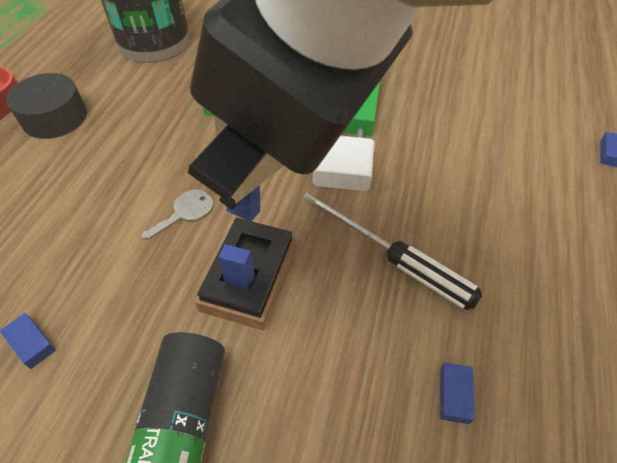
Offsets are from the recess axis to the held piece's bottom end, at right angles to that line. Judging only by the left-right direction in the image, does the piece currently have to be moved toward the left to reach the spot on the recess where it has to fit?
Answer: No
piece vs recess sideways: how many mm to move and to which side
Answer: 2 mm, right
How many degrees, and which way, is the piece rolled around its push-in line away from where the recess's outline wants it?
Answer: 10.9° clockwise.
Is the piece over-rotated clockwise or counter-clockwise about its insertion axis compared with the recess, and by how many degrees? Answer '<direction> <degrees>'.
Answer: clockwise 10.9
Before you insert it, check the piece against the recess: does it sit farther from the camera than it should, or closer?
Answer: Closer
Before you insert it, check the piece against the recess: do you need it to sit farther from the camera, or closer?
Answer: Farther
